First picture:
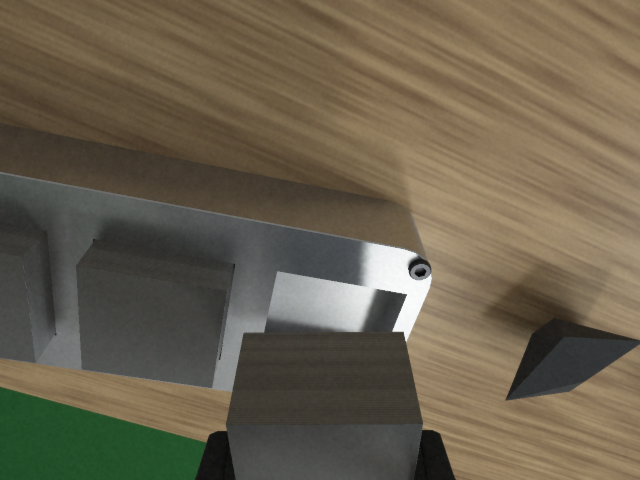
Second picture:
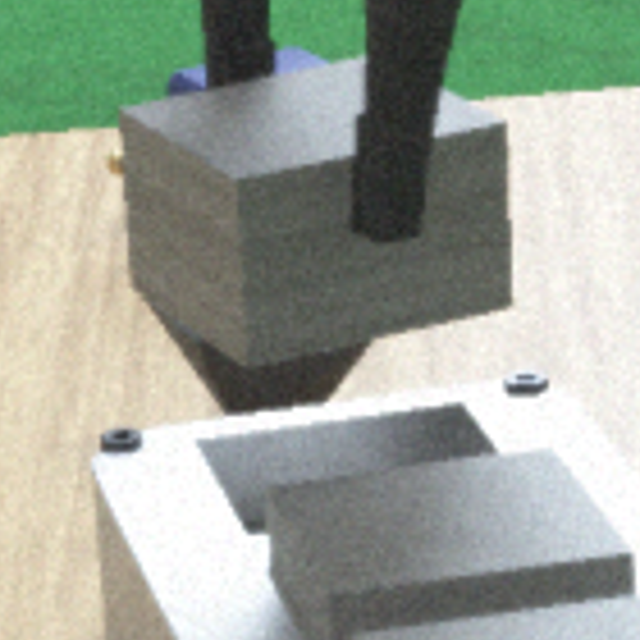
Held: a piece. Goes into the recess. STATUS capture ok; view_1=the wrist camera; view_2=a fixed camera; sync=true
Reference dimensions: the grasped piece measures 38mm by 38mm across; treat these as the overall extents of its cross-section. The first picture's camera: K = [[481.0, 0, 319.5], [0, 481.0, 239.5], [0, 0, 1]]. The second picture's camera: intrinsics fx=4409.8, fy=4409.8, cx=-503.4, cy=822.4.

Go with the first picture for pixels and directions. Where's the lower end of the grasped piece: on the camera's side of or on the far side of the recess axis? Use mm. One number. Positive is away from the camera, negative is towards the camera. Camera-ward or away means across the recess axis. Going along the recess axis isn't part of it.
-5.3
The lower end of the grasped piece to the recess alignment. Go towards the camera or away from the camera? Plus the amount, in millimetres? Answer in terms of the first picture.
5.3 mm away
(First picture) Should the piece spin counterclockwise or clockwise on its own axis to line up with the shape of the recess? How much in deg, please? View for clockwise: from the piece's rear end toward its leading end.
13 deg clockwise
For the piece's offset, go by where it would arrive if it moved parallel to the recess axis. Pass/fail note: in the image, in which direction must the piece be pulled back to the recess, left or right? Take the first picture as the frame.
Right
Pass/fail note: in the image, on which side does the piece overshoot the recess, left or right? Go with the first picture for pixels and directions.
Left
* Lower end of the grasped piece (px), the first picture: [324, 386]
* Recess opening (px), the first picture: [328, 331]
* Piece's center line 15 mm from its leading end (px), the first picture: [324, 437]
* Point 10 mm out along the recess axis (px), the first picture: [328, 355]
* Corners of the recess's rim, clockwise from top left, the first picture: [277, 271], [407, 294], [371, 383], [256, 365]
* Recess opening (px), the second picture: [357, 467]
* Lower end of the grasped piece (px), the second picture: [317, 298]
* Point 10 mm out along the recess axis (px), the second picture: [354, 398]
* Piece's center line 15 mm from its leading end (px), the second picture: [312, 191]
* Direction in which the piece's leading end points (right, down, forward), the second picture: [0.13, 0.90, 0.43]
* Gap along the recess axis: 26.1 mm
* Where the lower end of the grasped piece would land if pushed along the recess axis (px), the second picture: [327, 478]
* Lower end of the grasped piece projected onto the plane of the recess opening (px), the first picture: [322, 318]
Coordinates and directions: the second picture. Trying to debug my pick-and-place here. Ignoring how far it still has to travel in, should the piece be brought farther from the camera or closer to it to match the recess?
Farther
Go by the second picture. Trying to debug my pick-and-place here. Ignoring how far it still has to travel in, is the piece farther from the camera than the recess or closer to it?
Closer
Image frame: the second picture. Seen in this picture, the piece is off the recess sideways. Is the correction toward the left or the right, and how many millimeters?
Toward the right, 4.1 mm
